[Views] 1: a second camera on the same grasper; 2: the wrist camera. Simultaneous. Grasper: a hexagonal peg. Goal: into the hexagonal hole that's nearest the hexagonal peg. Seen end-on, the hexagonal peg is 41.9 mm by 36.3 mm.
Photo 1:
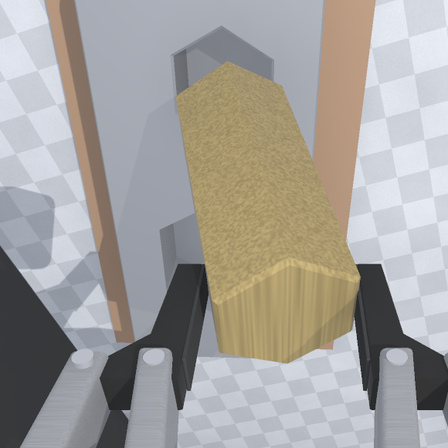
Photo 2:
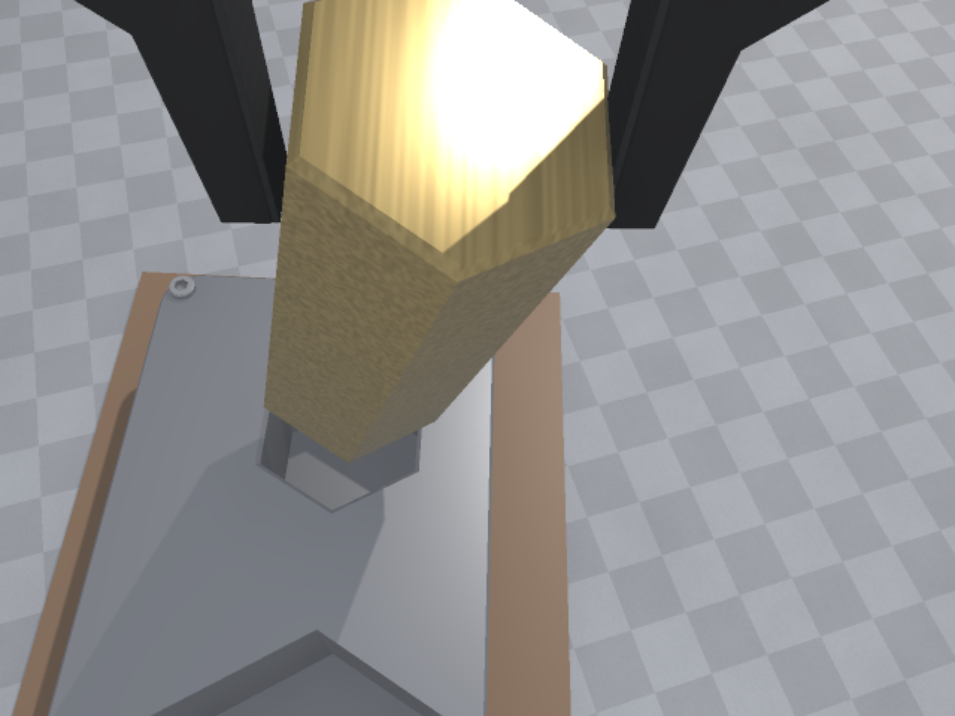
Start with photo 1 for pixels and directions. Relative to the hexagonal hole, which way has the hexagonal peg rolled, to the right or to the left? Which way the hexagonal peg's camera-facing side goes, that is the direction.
left

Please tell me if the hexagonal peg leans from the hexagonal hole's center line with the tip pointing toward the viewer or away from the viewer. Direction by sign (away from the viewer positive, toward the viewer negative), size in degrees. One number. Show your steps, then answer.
Tip at (231, 116)
50 mm back along its center line: (256, 206)
If it were straight, that would be at (216, 183)
The difference has a component of 14.5 px away from the viewer
At about 2.99 px/mm, that's 14.5 / 2.99 = 4.8 mm
Its tail end leans asin(4.8 / 50) = 6° that way, so its tip points toward the viewer
Final answer: -6

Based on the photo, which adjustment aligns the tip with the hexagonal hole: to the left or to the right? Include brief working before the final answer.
Tip at (231, 116), hexagonal hole at (223, 87)
Gap along the axis ≈ 28.9 mm
Pushed straight in, it lands at (237, 87)
Its miss has a component of 13.7 px to the right
Scale that way ≈ 2.59 px/mm
Offset = 13.7 / 2.59 = 5.3 mm
Final answer: left

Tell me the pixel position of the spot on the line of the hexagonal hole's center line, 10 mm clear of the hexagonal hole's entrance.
(220, 96)

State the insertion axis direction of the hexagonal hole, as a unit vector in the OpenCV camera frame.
[0.00, -0.63, 0.78]

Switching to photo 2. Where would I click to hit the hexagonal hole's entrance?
(342, 425)

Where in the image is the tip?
(354, 369)

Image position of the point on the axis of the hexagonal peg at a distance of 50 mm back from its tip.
(394, 273)

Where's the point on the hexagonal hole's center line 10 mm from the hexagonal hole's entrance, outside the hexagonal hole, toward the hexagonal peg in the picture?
(338, 407)

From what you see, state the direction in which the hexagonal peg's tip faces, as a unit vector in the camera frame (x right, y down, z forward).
[-0.27, 0.32, 0.91]

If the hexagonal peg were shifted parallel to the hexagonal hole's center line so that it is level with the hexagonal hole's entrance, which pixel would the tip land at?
(364, 425)

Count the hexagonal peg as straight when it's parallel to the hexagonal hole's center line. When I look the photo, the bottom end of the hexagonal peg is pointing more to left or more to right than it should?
left

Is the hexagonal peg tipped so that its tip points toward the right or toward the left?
Its tip points toward the left.

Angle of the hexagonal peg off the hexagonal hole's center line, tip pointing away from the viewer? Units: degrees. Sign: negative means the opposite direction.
13

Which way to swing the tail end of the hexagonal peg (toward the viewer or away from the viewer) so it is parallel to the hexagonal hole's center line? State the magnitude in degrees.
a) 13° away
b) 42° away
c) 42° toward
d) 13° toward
a
